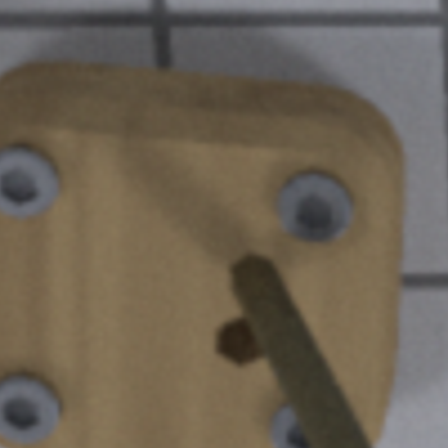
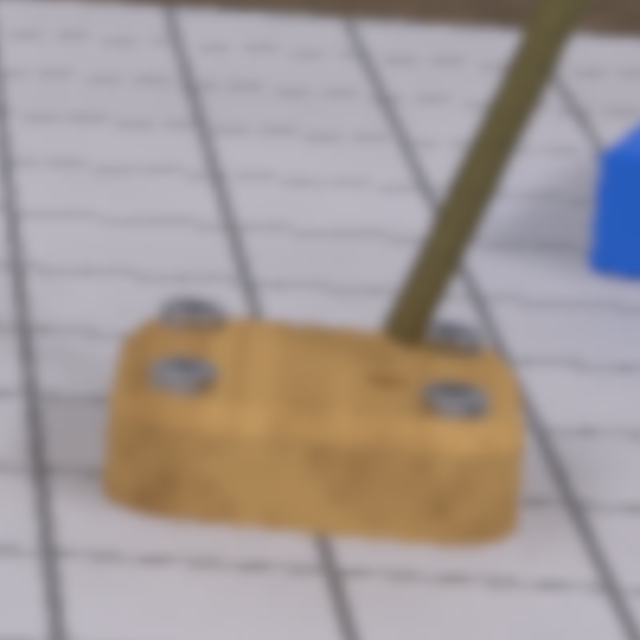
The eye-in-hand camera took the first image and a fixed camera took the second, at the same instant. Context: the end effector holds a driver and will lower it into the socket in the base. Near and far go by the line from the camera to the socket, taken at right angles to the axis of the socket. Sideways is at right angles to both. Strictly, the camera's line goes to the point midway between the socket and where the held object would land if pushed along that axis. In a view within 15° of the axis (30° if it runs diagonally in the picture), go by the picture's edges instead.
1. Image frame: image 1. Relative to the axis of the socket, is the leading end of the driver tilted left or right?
Left

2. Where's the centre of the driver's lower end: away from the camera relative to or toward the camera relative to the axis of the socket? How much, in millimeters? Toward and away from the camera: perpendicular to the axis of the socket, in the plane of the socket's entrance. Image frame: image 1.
Toward, 6.2 mm

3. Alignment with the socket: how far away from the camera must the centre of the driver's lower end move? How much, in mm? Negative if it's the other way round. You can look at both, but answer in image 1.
6.2

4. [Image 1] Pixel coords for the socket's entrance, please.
(241,341)

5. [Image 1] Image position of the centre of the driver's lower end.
(251,273)

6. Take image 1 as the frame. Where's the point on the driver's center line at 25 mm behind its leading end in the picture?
(337,439)

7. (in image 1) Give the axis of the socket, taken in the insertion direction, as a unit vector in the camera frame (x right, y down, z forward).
[-0.04, -0.45, 0.89]

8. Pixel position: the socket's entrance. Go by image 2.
(386,381)

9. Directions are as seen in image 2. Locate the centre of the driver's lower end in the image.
(399,340)

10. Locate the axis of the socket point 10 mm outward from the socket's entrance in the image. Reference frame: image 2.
(398,253)

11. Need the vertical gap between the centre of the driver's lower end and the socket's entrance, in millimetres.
1.6 mm

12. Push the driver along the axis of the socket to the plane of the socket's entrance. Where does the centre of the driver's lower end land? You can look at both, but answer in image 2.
(397,361)

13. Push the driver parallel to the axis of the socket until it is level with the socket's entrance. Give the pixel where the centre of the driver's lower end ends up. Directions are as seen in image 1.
(254,264)

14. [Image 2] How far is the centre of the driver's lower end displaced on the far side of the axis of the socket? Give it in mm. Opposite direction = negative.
6.2
